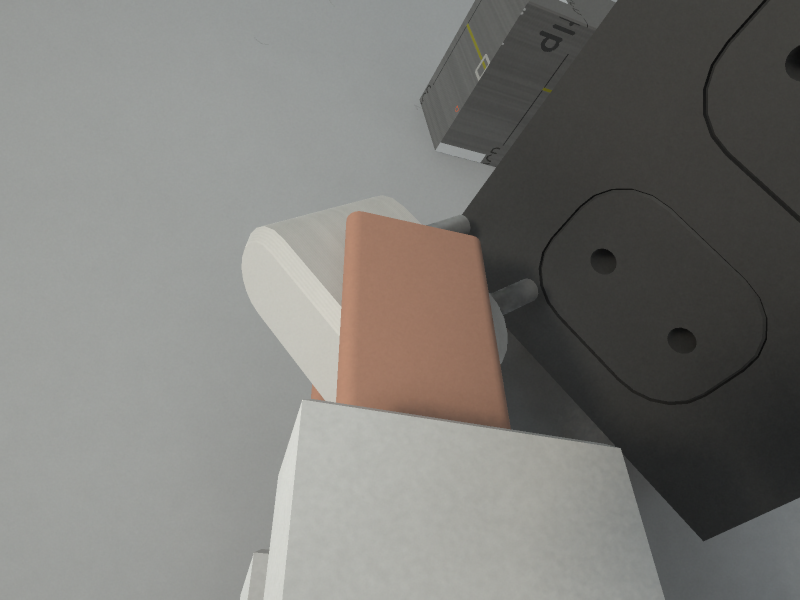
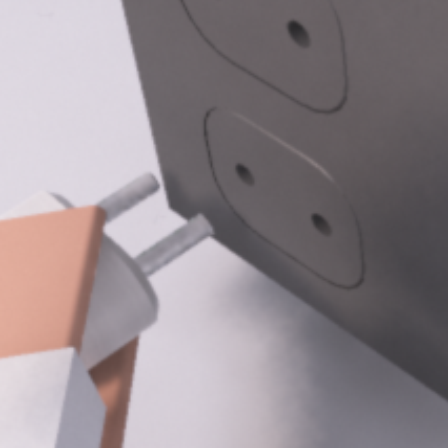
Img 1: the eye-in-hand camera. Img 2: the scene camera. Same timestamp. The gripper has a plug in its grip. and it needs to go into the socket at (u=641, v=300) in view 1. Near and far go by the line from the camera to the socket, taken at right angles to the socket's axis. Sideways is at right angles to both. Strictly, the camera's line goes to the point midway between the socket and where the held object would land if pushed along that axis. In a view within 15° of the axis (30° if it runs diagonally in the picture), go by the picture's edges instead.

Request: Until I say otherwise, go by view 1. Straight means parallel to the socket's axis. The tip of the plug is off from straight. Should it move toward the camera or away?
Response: away

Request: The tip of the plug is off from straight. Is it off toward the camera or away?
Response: toward

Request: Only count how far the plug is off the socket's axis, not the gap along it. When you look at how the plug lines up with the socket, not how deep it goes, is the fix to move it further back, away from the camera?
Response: No

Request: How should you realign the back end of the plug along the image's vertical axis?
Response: Tilt it down

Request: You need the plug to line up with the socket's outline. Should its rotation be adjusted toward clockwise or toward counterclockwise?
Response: It should be adjusted toward clockwise.

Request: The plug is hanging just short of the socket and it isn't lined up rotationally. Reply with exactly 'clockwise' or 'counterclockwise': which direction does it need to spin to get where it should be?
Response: clockwise

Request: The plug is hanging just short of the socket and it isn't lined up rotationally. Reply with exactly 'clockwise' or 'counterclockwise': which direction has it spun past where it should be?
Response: counterclockwise

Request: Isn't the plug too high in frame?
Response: Yes
